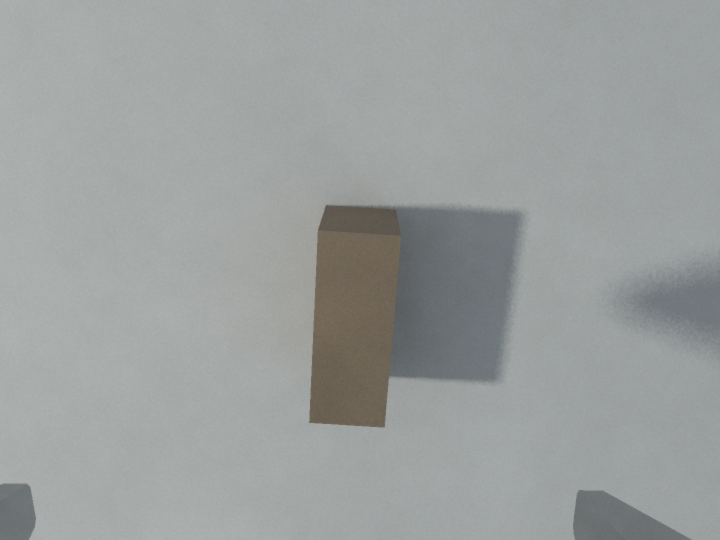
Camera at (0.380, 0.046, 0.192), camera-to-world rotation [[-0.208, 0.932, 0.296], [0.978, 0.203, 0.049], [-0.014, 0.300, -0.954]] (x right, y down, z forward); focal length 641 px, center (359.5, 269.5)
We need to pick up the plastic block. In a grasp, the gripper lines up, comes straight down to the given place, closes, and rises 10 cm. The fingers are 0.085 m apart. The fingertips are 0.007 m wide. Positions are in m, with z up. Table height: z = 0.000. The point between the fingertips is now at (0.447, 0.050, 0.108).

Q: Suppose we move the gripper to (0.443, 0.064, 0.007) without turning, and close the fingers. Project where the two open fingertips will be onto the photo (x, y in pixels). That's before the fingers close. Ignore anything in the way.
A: (245, 288) and (523, 291)

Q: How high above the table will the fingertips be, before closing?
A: 0.007 m

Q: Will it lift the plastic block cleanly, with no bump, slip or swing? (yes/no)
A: yes

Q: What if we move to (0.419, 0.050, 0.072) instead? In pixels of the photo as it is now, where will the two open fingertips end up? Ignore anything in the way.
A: (131, 273) and (562, 276)
